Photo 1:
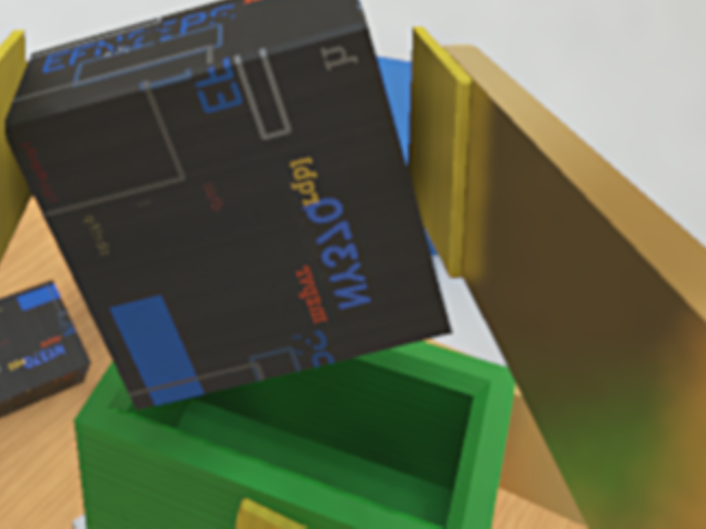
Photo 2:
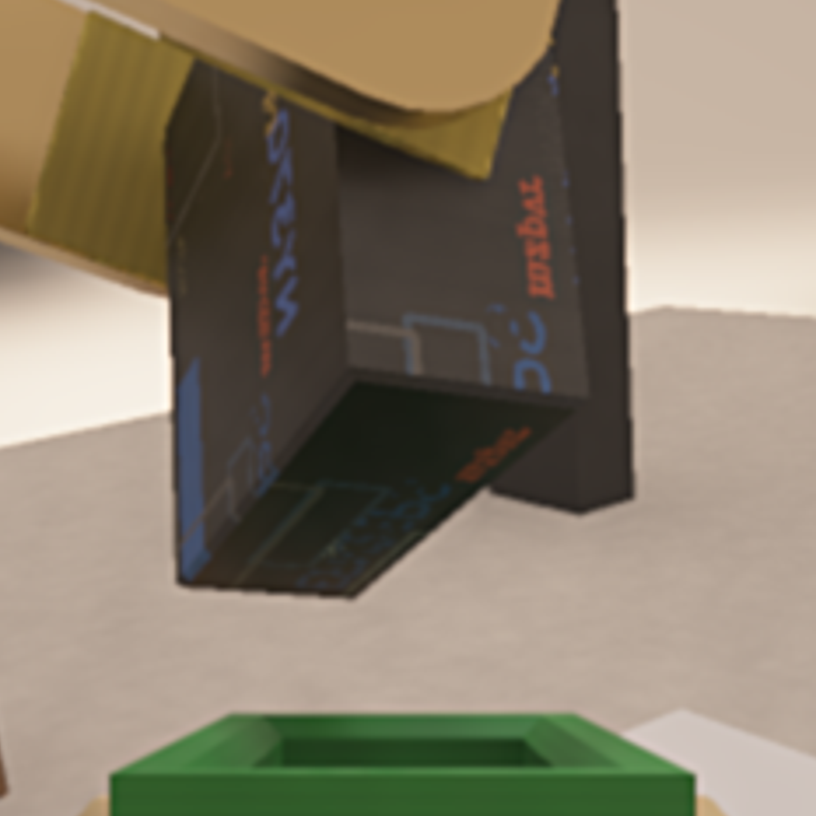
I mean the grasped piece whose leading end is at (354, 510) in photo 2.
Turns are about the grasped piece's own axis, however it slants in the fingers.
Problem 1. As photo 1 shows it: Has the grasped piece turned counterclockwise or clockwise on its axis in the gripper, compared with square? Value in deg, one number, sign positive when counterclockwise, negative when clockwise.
-1
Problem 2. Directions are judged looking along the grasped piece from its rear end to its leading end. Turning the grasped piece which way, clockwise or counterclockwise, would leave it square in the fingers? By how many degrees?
counterclockwise, 1°
